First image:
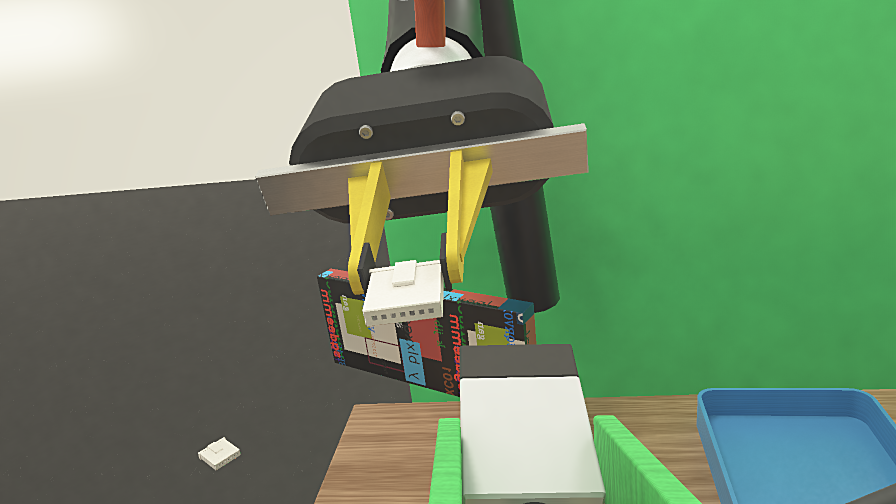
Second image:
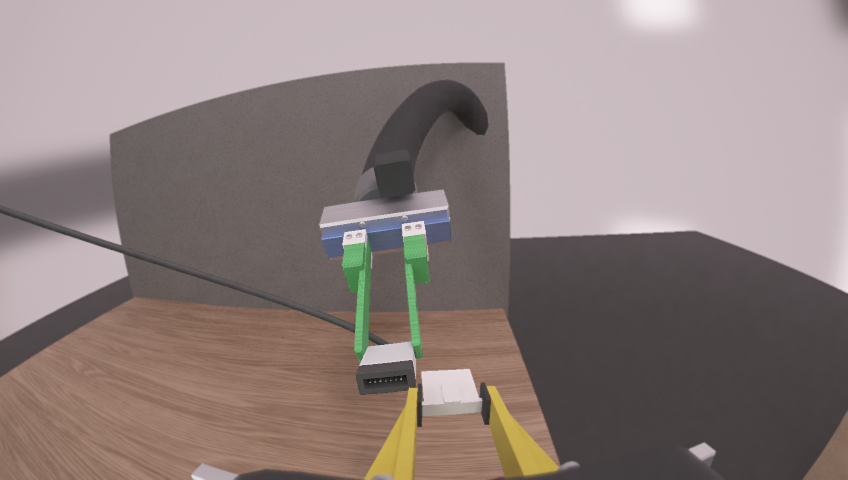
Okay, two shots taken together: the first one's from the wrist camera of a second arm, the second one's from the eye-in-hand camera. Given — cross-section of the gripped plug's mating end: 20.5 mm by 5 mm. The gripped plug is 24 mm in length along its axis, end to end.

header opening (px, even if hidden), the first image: (514, 361)
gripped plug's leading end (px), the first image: (402, 314)
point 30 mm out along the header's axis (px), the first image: (505, 286)
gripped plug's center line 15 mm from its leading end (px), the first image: (406, 287)
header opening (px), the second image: (385, 382)
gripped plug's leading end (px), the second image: (445, 374)
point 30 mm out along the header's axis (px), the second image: (378, 413)
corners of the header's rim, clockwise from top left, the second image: (362, 379), (406, 374), (408, 384), (364, 389)
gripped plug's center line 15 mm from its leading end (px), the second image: (449, 395)
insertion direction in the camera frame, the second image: [-0.03, 0.01, 1.00]
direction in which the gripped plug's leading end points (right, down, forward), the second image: [-0.06, -0.16, 0.99]
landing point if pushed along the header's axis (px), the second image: (443, 364)
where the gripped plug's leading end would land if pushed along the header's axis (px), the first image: (399, 347)

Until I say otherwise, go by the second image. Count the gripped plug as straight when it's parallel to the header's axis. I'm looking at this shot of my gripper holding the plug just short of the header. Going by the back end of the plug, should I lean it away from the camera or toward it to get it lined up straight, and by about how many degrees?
Toward the camera, 10°

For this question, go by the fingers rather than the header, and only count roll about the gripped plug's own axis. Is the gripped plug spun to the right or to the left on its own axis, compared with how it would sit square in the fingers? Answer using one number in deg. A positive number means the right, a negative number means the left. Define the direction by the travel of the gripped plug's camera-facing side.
-1

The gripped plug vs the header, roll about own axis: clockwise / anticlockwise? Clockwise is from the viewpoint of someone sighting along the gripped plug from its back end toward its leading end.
clockwise

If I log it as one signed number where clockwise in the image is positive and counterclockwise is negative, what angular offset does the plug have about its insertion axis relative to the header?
7°

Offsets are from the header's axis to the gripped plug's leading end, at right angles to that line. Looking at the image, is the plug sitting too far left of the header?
No

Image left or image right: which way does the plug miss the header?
Image right

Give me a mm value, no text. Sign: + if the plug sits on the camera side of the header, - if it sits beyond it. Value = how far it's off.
10.2

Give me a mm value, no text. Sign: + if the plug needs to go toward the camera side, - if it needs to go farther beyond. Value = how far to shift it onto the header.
-10.2

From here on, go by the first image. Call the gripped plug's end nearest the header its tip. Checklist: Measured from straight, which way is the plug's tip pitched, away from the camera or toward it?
The tip is pitched 10° toward the camera.
